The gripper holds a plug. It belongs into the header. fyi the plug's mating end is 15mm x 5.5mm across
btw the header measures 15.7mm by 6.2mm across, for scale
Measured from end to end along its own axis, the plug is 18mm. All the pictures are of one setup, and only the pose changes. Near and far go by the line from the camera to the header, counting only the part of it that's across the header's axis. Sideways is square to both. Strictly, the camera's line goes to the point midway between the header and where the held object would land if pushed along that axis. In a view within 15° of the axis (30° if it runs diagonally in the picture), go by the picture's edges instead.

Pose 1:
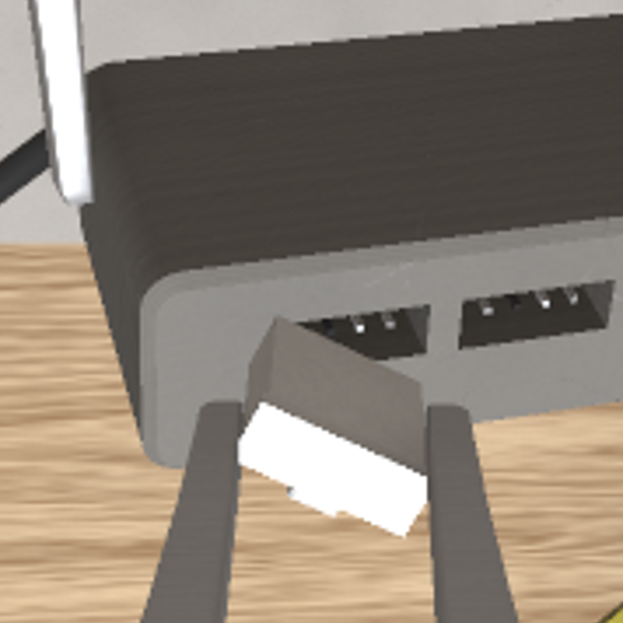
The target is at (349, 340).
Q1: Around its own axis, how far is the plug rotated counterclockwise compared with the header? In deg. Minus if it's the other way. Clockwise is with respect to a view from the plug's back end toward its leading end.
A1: -27

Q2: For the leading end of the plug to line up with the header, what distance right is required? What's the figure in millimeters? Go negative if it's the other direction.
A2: +2.3

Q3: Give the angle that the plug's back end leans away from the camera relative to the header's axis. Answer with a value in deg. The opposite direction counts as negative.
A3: -18

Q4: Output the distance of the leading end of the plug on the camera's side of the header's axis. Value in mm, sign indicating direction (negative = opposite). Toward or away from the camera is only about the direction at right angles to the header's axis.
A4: +1.4

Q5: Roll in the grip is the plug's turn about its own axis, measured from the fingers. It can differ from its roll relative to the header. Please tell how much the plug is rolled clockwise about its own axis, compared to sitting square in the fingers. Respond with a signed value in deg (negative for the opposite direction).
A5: +27

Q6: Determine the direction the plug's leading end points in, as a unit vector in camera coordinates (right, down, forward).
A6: [-0.03, -0.41, 0.91]

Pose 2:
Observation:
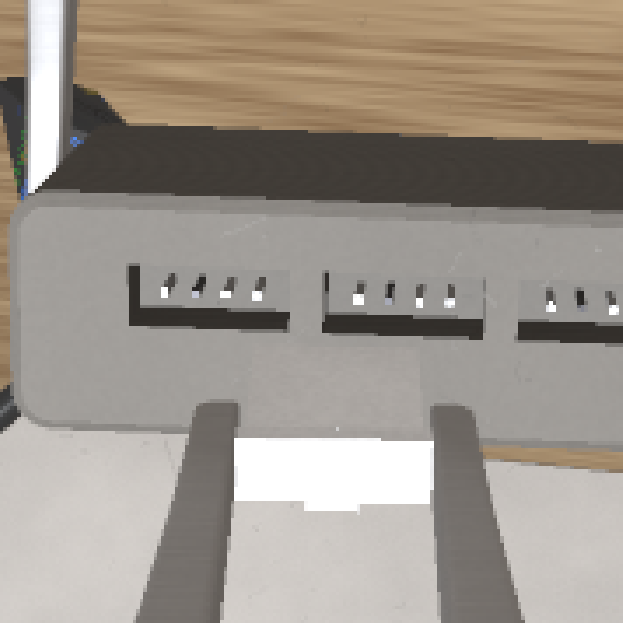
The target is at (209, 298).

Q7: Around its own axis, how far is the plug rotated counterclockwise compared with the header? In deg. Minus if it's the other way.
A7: 0

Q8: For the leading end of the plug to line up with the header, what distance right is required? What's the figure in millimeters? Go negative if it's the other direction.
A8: -13.5

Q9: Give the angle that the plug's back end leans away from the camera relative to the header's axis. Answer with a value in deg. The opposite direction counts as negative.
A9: +8

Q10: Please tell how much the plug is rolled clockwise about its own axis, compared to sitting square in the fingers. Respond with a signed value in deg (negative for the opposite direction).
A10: 0

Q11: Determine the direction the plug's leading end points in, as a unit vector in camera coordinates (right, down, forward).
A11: [-0.03, -0.41, 0.91]

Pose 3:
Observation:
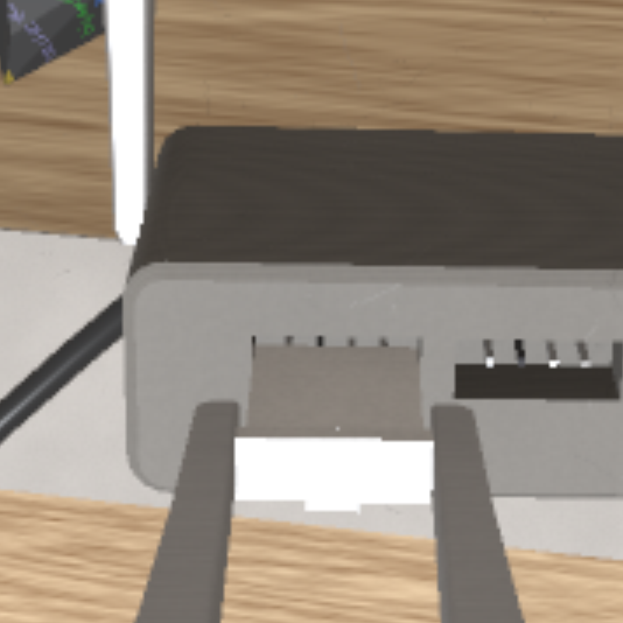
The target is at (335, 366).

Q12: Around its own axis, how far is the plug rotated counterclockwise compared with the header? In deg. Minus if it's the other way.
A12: 0

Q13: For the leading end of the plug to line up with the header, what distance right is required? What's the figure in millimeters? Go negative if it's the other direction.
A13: 0.0

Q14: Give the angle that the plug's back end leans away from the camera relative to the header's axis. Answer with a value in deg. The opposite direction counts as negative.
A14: 0

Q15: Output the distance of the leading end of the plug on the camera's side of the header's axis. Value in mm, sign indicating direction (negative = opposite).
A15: 0.0

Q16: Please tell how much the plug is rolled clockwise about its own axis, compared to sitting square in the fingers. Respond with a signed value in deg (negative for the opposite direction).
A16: 0

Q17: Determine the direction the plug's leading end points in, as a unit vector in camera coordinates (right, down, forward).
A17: [-0.03, -0.41, 0.91]

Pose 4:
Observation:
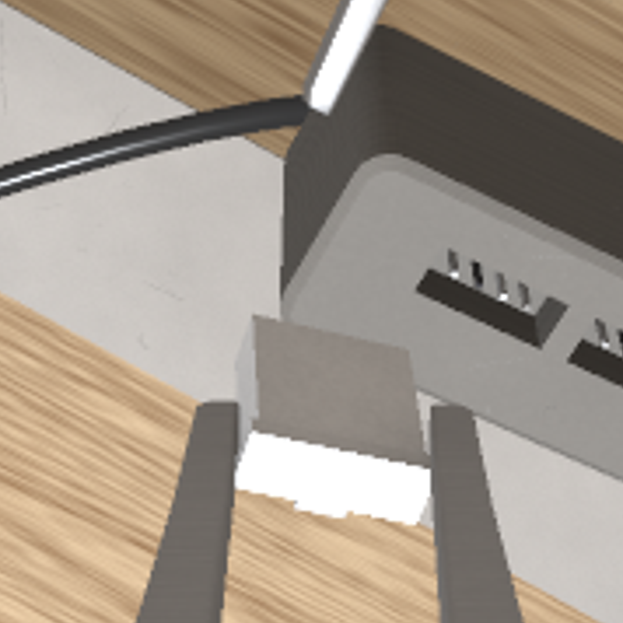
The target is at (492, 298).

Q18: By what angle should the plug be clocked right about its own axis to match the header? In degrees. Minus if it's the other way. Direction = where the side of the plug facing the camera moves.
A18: +10

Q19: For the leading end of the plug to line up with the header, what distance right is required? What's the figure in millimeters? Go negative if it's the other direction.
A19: +17.2

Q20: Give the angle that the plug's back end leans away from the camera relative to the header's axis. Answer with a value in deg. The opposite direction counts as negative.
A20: +5

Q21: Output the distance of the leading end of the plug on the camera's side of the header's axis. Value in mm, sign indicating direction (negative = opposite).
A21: +11.1

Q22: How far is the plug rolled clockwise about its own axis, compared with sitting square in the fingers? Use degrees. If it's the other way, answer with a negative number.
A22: +17

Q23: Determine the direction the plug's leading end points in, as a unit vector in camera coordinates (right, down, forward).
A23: [-0.11, -0.54, 0.83]

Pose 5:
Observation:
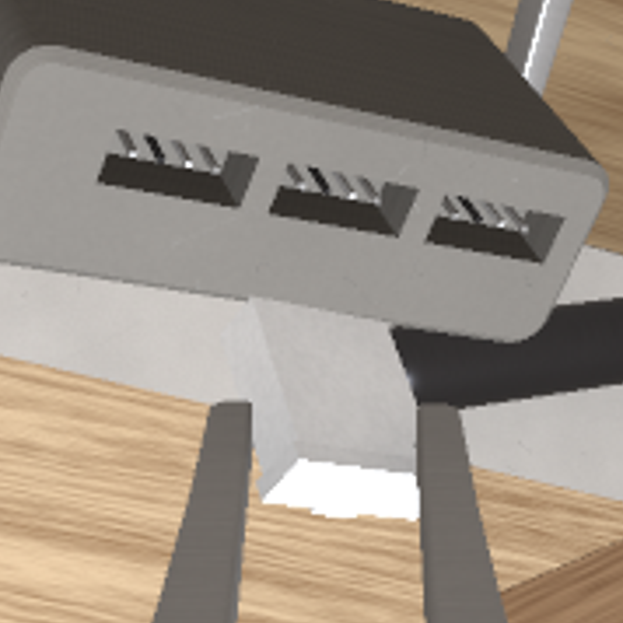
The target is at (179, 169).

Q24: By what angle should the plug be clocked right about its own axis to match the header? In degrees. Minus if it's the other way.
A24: -6

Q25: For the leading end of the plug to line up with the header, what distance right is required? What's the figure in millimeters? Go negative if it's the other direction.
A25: -3.2

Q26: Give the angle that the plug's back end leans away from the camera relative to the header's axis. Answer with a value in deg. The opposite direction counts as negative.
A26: +15

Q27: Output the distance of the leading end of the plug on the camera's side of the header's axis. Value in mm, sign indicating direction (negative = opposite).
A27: -3.2

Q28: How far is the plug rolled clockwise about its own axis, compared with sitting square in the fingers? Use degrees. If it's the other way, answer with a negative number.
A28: +33

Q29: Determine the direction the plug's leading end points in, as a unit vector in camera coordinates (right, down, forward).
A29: [-0.30, -0.75, 0.59]

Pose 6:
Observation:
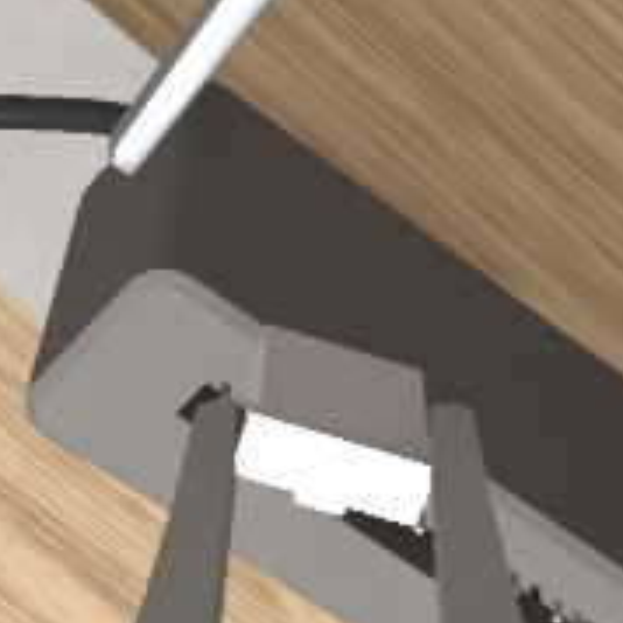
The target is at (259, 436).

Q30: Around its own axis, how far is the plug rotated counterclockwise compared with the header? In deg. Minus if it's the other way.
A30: +21

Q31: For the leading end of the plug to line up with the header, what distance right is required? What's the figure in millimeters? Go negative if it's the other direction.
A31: -6.6

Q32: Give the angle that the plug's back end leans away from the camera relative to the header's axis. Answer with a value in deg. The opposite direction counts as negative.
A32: -10

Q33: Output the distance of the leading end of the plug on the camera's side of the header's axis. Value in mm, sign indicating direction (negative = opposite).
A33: +10.9

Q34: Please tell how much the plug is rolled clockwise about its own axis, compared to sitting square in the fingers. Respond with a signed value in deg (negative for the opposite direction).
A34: +18

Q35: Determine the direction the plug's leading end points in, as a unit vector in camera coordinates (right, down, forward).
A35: [-0.03, -0.41, 0.91]

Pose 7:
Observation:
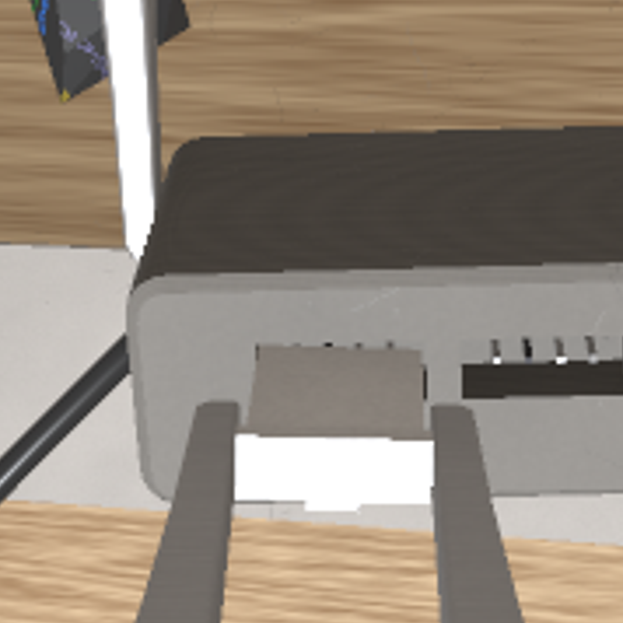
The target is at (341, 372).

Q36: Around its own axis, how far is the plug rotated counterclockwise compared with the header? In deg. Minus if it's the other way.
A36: -4

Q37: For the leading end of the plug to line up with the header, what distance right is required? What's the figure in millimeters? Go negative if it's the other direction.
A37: +0.1

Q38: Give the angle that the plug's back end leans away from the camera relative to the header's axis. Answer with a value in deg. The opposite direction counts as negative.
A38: -1

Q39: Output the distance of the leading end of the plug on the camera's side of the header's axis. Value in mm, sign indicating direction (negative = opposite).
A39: +0.1

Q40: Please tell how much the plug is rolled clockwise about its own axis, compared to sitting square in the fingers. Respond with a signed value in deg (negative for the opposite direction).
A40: 0

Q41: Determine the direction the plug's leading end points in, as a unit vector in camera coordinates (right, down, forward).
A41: [-0.01, -0.40, 0.92]

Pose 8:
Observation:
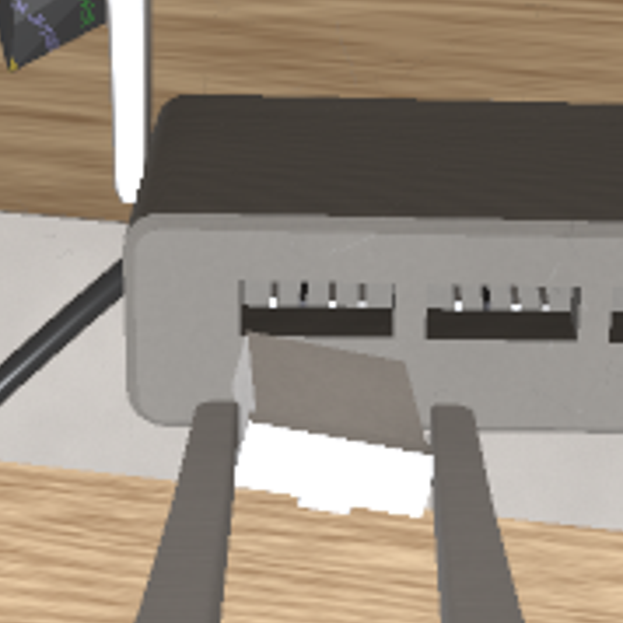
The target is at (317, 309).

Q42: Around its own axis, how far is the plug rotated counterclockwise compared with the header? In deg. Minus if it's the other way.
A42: -14

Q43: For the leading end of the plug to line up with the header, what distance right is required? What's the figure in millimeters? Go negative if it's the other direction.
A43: -0.4

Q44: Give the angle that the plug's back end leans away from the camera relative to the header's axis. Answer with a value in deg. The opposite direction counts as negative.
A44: 0

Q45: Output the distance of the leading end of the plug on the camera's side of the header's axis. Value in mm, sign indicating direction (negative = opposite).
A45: +2.8

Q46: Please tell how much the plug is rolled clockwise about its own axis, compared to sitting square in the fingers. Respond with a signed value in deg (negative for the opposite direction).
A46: +14

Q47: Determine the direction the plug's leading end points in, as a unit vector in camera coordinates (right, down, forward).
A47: [-0.13, -0.41, 0.90]
